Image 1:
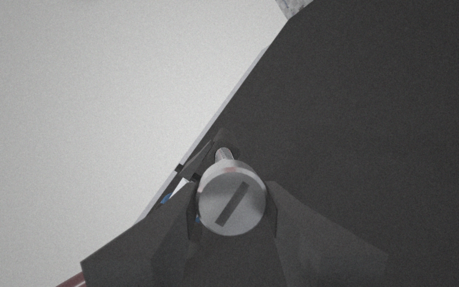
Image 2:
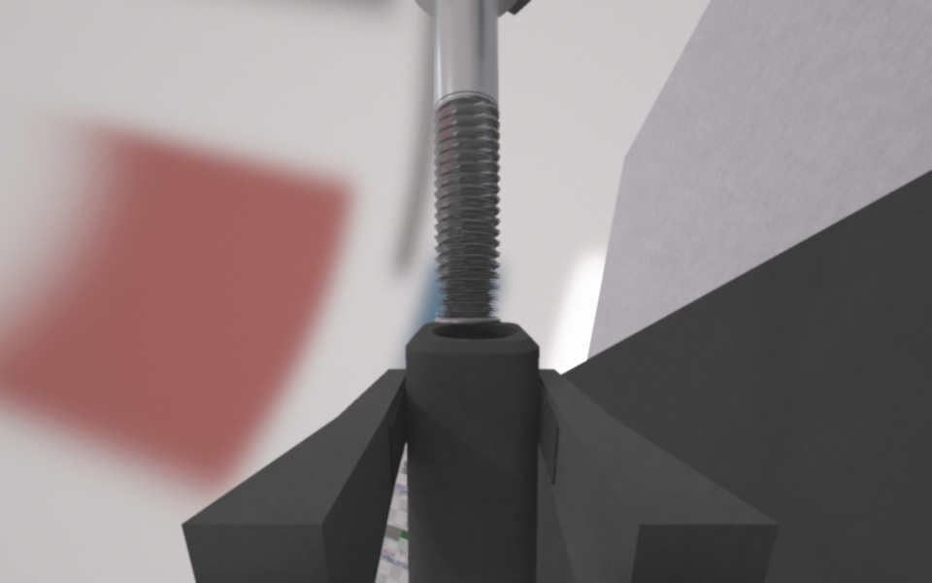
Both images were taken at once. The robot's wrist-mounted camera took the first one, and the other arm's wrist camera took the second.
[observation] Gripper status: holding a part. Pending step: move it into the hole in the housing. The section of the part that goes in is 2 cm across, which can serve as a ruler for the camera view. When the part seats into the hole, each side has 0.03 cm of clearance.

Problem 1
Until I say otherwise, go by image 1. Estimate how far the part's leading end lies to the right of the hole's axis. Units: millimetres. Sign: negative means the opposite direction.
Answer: -0.3
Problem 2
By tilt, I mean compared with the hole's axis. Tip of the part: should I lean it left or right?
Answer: Right.
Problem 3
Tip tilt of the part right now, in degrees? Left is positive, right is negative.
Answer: +3°
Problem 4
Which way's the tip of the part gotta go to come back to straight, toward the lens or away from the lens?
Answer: Toward
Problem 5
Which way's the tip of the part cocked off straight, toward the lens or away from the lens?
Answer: Away
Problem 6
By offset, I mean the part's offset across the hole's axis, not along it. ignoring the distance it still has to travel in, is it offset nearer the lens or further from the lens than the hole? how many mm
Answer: nearer the lens, 3.3 mm
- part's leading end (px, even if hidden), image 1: (223, 154)
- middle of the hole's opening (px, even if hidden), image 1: (223, 156)
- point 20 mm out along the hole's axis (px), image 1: (223, 162)
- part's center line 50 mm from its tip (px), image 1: (225, 165)
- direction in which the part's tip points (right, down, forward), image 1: [-0.07, -0.14, 0.99]
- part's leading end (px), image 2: (467, 322)
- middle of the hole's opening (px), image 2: (474, 330)
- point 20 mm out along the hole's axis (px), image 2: (474, 260)
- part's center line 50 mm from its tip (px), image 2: (467, 154)
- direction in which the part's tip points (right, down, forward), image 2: [0.01, 1.00, -0.04]
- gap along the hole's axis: 1.9 mm
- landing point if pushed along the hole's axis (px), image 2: (467, 328)
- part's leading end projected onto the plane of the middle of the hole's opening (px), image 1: (223, 154)
